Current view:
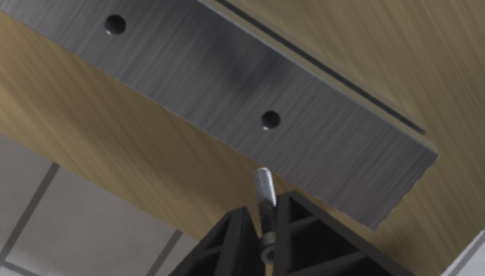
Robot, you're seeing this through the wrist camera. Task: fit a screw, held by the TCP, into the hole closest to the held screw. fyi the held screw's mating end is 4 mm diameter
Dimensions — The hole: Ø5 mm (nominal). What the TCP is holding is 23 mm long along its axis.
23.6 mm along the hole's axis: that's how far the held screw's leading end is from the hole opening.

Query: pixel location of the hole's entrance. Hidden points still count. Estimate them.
(270, 120)

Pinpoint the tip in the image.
(262, 174)

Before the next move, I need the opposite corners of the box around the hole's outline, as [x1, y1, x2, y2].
[260, 111, 280, 129]

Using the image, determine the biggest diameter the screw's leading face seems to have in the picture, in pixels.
18

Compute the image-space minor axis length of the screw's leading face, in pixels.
13

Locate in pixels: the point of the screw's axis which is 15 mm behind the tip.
(270, 224)

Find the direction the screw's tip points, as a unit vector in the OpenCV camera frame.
[-0.12, -0.51, 0.85]

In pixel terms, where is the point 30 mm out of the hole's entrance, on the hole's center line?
(279, 183)

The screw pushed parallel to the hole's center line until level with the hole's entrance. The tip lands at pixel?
(257, 125)

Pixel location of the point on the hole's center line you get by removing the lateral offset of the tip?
(277, 168)

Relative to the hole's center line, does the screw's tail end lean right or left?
Right

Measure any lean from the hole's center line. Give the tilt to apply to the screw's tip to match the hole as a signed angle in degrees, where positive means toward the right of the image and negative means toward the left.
+2°

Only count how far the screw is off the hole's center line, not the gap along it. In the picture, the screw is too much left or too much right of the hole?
Too much left

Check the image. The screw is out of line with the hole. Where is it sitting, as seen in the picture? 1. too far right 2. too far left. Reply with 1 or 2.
2

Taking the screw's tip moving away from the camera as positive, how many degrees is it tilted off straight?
-12°

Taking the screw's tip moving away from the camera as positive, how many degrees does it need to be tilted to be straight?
12°

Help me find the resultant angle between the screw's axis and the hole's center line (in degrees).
12

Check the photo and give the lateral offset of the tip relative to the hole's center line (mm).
3.7
